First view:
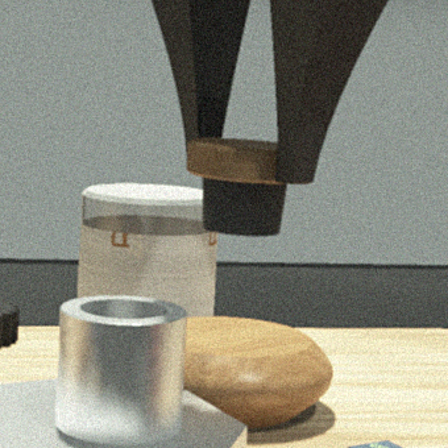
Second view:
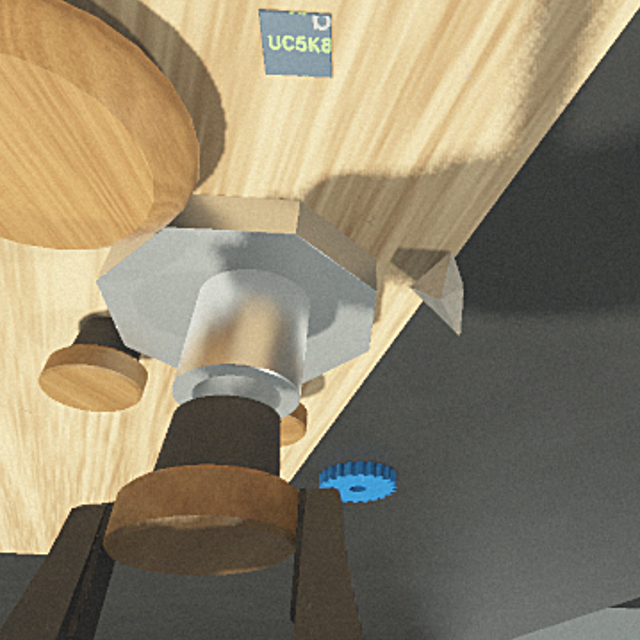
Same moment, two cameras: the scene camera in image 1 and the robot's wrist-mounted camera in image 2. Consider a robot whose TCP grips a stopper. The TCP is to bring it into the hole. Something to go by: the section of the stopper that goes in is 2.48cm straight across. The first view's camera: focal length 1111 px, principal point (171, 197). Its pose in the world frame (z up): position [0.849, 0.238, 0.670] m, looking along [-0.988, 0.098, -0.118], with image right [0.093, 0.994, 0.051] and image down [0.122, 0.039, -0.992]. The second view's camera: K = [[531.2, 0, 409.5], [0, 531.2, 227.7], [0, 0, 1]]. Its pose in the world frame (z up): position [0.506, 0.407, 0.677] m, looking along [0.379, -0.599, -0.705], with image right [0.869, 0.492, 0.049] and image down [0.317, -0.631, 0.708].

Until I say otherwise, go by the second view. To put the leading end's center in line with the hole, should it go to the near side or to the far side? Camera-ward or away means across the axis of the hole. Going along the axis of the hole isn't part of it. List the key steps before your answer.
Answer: The second view: leading end at (228, 420), hole at (237, 397)
The first view: leading end at (241, 229), hole at (123, 308)
Let g be the gap along the axis, d the offset away from the second view's camera, and s the offset to the right in the second view
s ≈ -1.1 mm
In the second view it looks 4.9 mm out along the axis: 0.89 g + 0.45 d = 4.9
In the first view it looks 33.4 mm across the axis (right is positive): -0.97 d + 0.26 s = 33.4
Solving: g = 23.1 mm, d = -34.7 mm
Answer: far side
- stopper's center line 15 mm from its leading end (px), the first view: (244, 179)
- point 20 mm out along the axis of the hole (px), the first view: (127, 240)
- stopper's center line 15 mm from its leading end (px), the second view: (214, 492)
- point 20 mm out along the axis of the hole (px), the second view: (223, 467)
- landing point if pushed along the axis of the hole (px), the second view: (245, 331)
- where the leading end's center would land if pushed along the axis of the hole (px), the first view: (236, 306)

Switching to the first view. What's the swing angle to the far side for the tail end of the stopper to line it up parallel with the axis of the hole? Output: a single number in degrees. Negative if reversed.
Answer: 1
